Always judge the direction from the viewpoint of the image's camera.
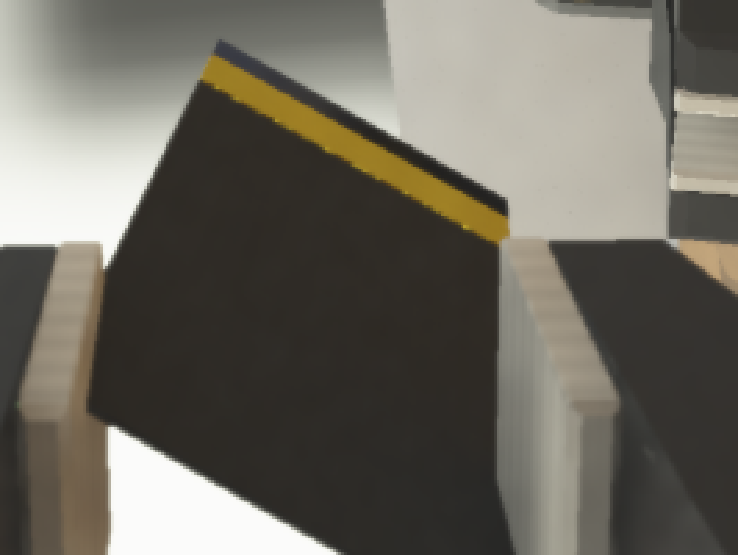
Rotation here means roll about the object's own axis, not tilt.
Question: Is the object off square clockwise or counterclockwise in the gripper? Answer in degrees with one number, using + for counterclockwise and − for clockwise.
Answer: -29
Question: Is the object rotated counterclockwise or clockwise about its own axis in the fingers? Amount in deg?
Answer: Clockwise, 29 degrees
